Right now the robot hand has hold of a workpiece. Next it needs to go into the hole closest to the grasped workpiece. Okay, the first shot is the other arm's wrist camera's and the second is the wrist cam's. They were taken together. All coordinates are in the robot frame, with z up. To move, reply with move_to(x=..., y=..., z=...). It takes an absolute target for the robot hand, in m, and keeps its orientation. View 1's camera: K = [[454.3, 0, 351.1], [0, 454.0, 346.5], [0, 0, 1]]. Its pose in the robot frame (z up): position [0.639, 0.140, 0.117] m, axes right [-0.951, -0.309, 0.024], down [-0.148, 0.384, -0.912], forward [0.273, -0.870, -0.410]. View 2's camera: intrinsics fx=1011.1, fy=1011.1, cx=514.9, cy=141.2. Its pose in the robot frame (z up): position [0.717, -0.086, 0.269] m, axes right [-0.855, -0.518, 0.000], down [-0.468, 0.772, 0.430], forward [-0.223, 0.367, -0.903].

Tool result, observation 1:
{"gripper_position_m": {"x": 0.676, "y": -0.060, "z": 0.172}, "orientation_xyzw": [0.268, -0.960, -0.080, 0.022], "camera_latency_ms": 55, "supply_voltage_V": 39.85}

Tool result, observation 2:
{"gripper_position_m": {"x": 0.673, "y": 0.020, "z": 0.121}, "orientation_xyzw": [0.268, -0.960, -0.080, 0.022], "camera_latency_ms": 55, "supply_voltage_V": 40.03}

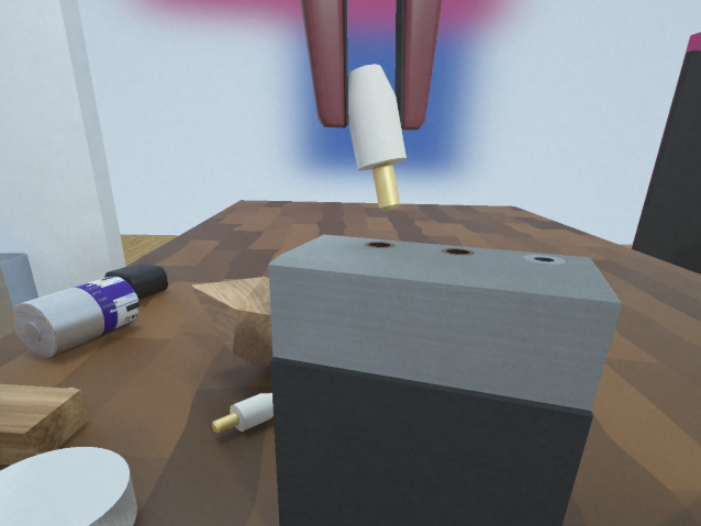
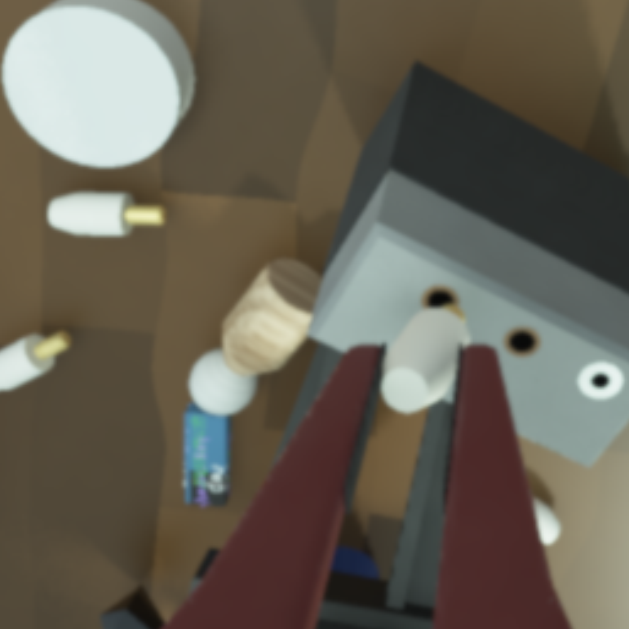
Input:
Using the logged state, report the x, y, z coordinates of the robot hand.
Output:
{"x": 0.673, "y": 0.020, "z": 0.121}
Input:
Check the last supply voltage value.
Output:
40.03 V
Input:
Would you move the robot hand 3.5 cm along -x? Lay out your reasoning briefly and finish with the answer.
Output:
Now at {"x": 0.673, "y": 0.020, "z": 0.121}
Move by {"x": -0.035, "y": 0.000, "z": 0.000}
x: 0.673 - 0.035 = 0.638
y: 0.020 + 0.000 = 0.020
z: 0.121 + 0.000 = 0.121
So: move_to(x=0.638, y=0.020, z=0.121)
